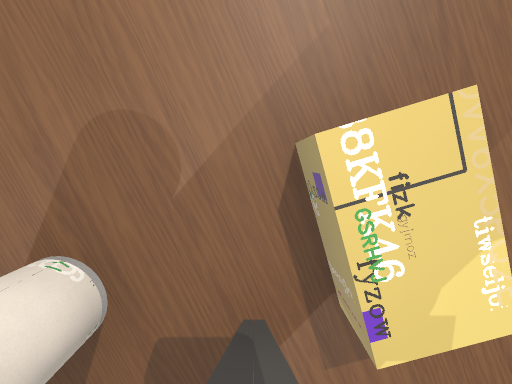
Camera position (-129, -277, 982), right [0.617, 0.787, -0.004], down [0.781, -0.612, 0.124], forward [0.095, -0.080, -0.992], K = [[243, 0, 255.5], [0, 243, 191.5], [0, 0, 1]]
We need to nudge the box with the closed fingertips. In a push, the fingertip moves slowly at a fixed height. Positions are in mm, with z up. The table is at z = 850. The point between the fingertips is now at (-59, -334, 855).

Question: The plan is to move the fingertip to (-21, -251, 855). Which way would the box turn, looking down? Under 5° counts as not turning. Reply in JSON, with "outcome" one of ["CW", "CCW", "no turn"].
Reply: {"outcome": "CCW"}

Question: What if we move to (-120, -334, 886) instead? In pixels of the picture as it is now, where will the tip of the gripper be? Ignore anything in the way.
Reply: (162, 265)

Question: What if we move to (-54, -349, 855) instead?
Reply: (238, 344)

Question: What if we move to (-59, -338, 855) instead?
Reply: (248, 328)
